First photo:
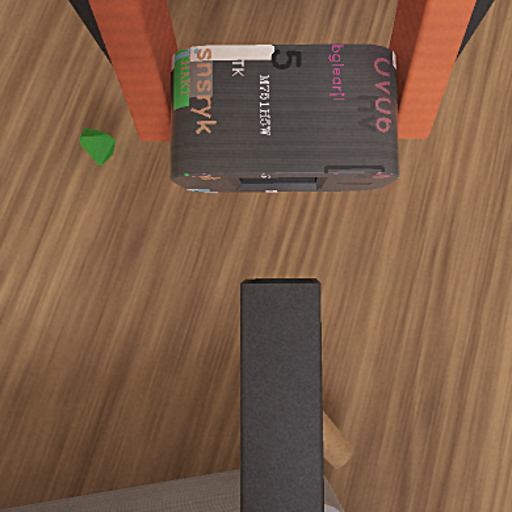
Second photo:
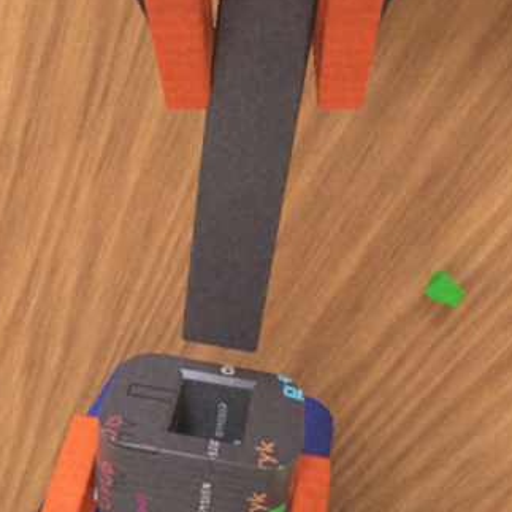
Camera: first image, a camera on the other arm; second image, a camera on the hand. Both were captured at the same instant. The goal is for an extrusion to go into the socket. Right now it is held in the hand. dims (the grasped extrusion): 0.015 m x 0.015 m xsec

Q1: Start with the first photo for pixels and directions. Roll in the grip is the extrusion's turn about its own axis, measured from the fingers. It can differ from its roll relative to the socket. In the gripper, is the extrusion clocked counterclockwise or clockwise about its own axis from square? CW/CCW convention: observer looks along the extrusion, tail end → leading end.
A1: Clockwise
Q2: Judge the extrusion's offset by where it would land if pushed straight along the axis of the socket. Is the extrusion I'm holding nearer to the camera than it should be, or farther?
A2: It's farther than it should be.
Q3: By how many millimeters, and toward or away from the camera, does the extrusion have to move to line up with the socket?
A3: 3 mm toward the camera.
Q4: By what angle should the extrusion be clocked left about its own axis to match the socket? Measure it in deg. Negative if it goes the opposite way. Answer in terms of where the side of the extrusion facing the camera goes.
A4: 0
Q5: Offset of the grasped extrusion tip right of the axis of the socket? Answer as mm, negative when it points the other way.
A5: 0
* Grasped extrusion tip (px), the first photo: (280, 280)
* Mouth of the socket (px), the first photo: (278, 184)
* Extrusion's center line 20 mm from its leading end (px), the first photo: (281, 384)
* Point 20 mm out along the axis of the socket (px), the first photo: (279, 287)
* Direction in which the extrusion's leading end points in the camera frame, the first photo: [-0.01, -1.00, 0.09]
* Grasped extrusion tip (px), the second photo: (224, 322)
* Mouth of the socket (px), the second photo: (212, 405)
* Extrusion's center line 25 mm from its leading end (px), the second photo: (239, 215)
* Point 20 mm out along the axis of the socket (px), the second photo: (223, 329)
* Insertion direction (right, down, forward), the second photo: [-0.15, 0.91, 0.39]
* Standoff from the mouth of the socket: 19 mm
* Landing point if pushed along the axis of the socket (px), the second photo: (214, 393)
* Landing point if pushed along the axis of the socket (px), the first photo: (279, 186)
